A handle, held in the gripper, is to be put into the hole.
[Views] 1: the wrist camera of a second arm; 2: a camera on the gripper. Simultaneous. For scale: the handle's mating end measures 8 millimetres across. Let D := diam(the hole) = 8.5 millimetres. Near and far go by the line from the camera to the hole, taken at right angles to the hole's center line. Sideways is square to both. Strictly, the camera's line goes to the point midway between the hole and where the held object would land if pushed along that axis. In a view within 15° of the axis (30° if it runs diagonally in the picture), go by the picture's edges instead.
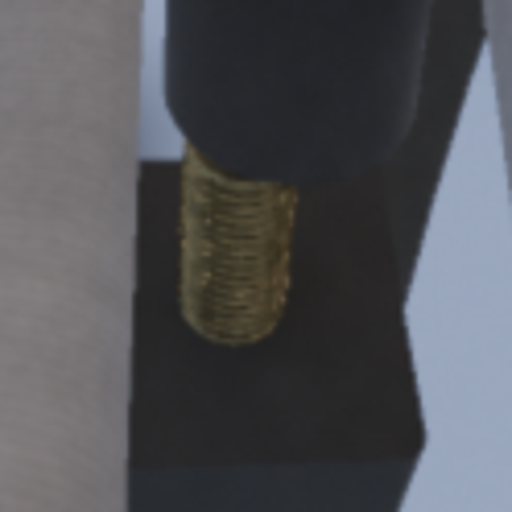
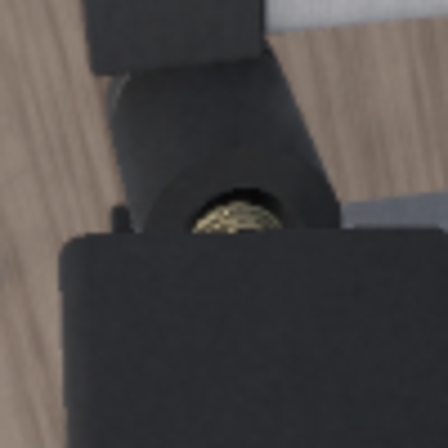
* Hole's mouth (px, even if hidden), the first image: (288,88)
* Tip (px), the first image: (242,135)
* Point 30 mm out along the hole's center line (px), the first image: (265,372)
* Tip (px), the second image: (237,248)
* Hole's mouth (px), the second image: (242,241)
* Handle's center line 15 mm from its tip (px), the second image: (246,353)
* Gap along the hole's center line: 5.8 mm
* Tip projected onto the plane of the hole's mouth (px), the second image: (226,212)
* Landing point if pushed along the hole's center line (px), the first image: (245,73)
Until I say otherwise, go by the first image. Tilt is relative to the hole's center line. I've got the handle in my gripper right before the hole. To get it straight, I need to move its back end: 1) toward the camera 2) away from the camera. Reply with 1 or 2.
1
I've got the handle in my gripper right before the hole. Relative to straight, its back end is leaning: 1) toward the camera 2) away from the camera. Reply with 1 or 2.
2
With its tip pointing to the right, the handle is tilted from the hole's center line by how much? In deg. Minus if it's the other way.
0
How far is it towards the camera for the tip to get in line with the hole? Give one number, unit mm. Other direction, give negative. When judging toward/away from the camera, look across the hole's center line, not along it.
0.9
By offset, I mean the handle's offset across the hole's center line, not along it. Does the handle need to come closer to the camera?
Yes.
